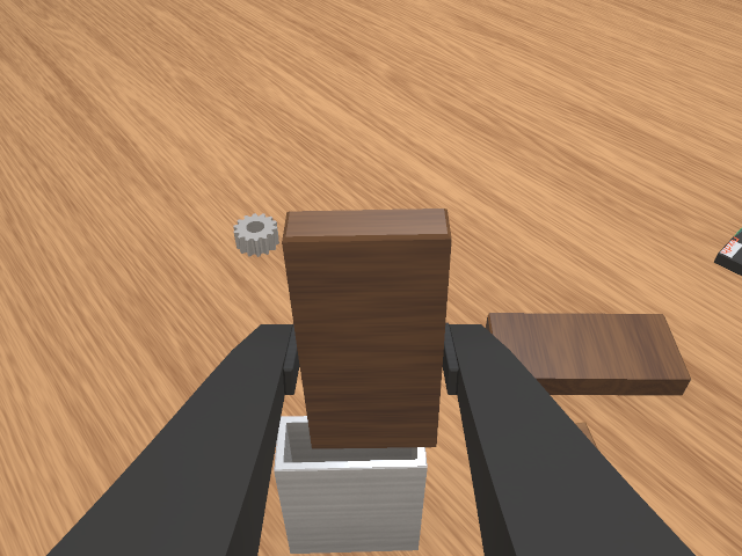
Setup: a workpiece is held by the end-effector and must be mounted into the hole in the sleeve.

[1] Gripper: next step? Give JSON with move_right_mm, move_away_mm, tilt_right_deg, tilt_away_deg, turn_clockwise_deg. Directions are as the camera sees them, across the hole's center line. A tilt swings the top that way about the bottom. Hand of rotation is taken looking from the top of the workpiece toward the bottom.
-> {"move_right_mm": -6.7, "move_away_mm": -1.6, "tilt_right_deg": 1, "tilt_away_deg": -2, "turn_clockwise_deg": -2}
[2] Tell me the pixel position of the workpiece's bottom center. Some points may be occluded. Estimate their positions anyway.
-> x=374, y=434
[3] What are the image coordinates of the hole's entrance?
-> x=350, y=440
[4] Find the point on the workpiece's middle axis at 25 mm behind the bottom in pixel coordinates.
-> x=372, y=377
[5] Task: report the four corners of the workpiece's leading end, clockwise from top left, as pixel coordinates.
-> x=317, y=422, x=431, y=420, x=433, y=446, x=315, y=448
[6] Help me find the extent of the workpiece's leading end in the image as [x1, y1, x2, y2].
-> [315, 420, 433, 448]
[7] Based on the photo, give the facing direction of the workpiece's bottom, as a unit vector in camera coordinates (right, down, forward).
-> [0.02, 0.75, 0.66]
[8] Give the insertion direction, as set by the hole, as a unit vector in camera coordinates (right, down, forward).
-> [0.00, 0.72, 0.69]
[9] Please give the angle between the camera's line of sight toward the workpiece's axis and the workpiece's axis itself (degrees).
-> 35
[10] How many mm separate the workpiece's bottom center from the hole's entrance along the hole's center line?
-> 0.7 mm
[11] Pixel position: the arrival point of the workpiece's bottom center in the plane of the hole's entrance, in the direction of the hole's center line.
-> x=374, y=435
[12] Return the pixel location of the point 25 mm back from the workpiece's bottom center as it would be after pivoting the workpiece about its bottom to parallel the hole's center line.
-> x=374, y=380
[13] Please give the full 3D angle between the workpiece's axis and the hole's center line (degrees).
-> 2
